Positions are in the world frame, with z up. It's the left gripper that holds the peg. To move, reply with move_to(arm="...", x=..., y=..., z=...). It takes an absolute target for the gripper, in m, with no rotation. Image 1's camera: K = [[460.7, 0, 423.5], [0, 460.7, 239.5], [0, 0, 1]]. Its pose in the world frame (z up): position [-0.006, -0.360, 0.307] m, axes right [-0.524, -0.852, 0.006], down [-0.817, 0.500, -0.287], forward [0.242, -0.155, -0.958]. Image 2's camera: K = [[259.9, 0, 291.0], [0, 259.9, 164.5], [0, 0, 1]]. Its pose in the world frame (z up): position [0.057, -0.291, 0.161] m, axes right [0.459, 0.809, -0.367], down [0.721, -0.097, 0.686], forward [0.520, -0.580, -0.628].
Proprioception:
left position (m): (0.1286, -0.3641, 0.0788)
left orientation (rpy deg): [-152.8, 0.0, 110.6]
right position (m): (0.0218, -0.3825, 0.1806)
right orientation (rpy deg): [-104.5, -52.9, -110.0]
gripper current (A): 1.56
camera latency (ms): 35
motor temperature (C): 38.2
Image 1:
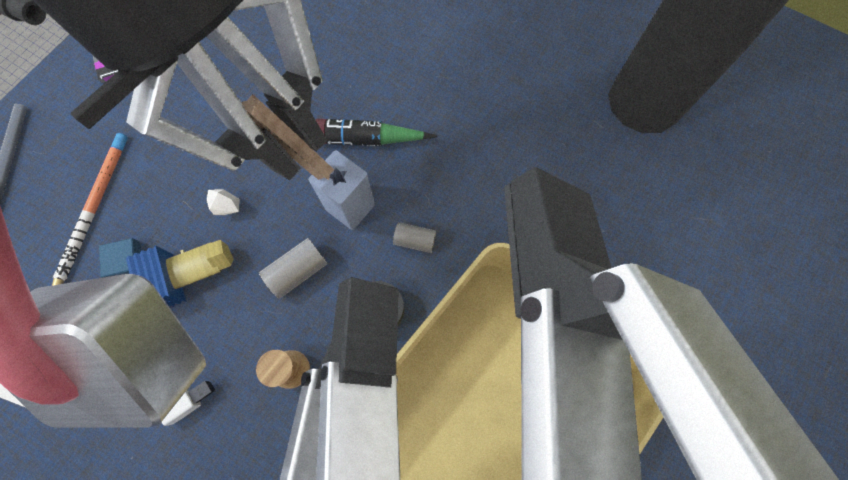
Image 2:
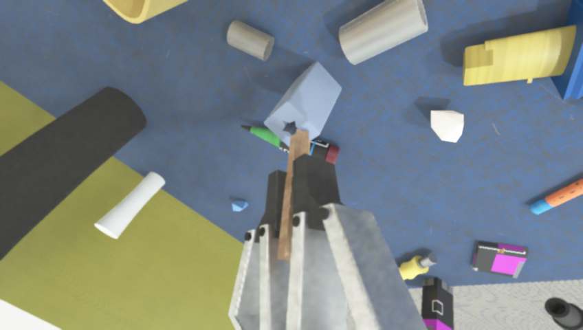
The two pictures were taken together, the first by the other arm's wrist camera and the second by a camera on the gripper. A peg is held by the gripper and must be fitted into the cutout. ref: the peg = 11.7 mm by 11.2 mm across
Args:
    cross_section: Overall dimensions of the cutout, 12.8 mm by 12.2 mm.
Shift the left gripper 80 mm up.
move_to(arm="left", x=0.1286, y=-0.3641, z=0.1588)

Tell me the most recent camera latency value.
35 ms

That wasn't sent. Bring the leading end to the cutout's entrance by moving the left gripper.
move_to(arm="left", x=0.1234, y=-0.3692, z=0.0771)
